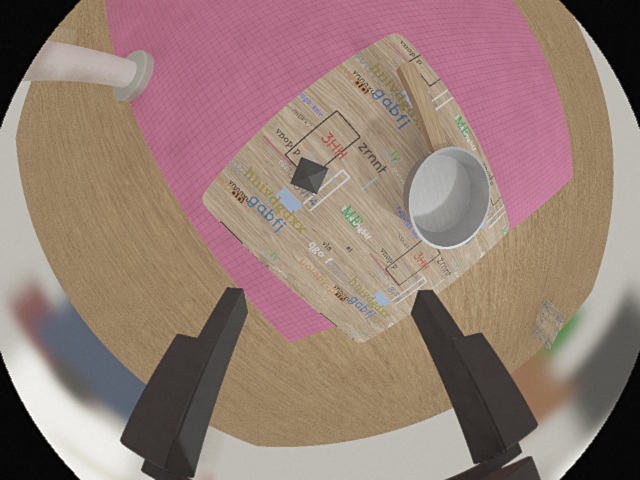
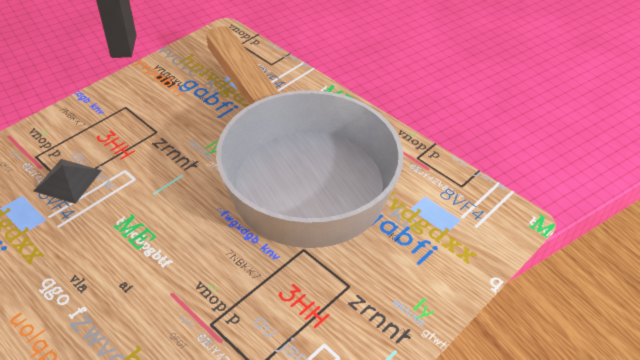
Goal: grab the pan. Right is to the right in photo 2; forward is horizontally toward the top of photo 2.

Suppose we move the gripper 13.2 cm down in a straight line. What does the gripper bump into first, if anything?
Nothing
